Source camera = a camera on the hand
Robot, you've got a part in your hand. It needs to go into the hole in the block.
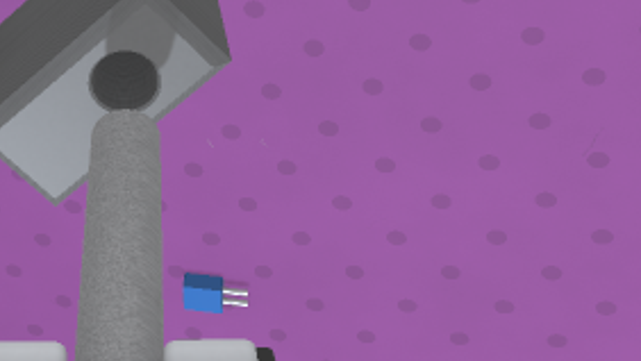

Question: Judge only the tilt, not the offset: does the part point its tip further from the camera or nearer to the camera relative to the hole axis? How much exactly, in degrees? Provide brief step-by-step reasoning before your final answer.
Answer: If it were straight, the part would be seen about 33° from end-on
It's seen about 40° from end-on
Its back end leans 40 - 33 = 7° further from the camera, so its tip points nearer to the camera
So: 7° nearer
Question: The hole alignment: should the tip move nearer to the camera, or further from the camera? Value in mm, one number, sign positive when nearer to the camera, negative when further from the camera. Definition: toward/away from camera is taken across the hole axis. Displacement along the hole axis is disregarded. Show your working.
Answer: Tip at (125, 137), hole at (124, 82)
Gap along the axis ≈ 10.2 mm
Pushed straight in, it lands at (124, 96)
Its miss has a component of 13.6 px further from the camera
Scale that way ≈ 6.25 px/mm
Offset = 13.6 / 6.25 = 2.2 mm
So: 2.2
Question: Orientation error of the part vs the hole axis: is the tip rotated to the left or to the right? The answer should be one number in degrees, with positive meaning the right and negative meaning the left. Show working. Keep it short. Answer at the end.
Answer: Tip at (125, 137)
30 mm back along its center line: (120, 324)
If it were straight, that would be at (130, 300)
The difference has a component of 11.0 px to the left
At about 9.51 px/mm, that's 11.0 / 9.51 = 1.2 mm
Its back end leans asin(1.2 / 30) = 2° that way, so its tip points to the right
So: 2
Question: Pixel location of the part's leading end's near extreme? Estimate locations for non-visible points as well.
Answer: (124, 109)
